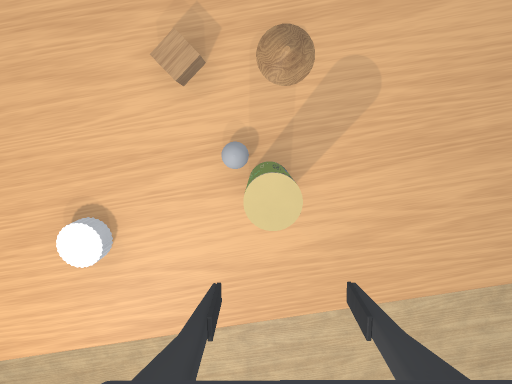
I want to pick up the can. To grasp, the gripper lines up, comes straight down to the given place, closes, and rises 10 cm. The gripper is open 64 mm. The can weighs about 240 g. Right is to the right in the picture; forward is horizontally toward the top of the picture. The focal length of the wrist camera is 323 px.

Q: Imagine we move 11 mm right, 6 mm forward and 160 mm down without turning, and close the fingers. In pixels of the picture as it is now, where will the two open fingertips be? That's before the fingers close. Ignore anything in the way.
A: [251, 211] and [315, 210]

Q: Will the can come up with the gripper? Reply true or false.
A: false
